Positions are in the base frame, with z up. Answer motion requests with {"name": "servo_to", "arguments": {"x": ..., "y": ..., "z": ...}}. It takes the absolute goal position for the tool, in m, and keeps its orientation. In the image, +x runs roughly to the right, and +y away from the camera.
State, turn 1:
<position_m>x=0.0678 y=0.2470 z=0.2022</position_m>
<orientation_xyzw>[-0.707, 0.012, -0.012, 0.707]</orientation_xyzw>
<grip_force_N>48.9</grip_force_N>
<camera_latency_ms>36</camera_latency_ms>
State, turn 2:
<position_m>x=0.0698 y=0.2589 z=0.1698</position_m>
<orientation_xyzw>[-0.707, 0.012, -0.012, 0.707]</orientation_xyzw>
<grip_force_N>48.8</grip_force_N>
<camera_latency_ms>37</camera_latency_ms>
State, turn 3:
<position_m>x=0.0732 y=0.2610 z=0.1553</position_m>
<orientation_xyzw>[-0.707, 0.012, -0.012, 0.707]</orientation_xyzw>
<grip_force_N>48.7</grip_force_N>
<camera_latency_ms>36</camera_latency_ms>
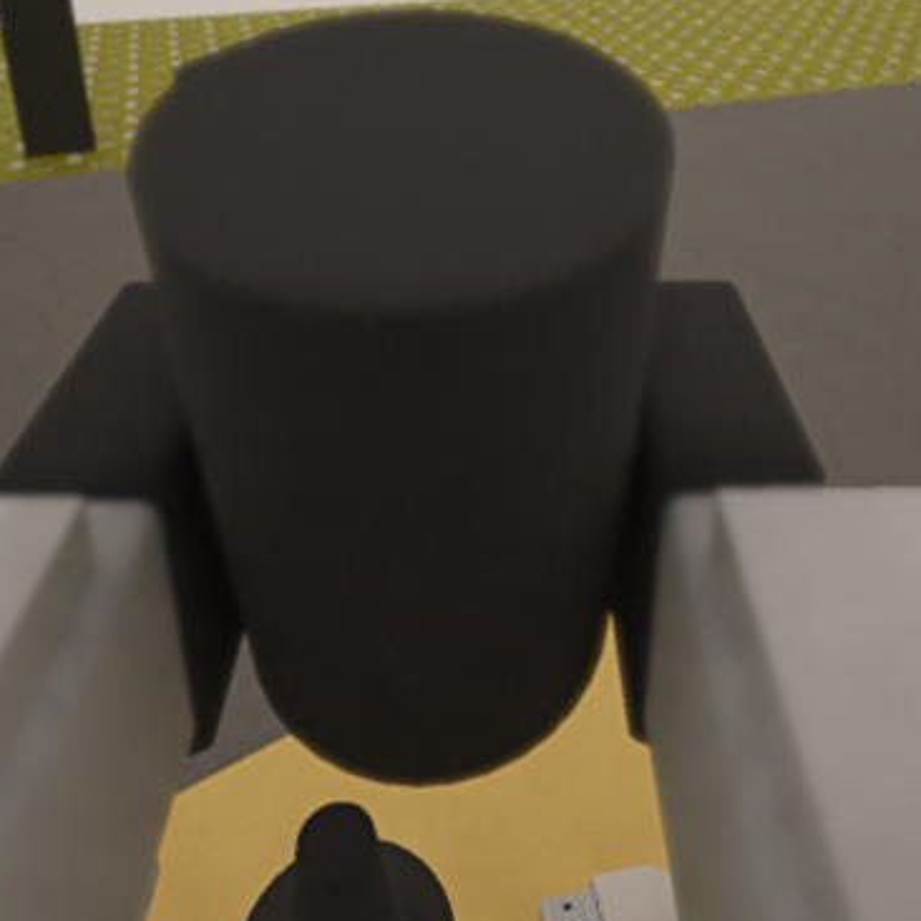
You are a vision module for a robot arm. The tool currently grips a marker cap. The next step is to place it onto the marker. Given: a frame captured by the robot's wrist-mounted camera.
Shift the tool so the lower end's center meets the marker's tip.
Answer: {"name": "servo_to", "arguments": {"x": 0.0672, "y": 0.2588, "z": 0.1385}}

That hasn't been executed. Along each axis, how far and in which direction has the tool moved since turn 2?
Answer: x=0.0034 y=0.0021 z=-0.0145
